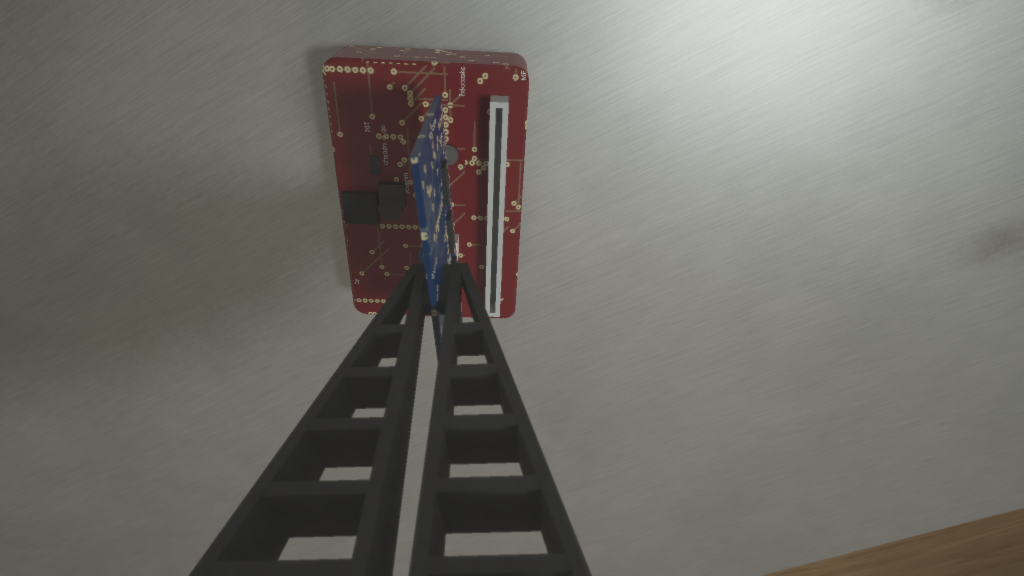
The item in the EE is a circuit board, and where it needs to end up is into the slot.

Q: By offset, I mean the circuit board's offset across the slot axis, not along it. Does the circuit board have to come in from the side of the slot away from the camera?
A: No

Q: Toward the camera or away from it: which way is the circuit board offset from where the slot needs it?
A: Toward

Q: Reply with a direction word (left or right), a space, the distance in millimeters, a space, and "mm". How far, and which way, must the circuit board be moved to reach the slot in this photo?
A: right 13.5 mm

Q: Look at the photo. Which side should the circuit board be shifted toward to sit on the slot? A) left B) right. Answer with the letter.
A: B

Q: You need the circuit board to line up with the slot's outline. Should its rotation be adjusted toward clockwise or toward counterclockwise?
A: It should be adjusted toward clockwise.

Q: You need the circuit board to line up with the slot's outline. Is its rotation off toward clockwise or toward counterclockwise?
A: It's off toward counterclockwise.
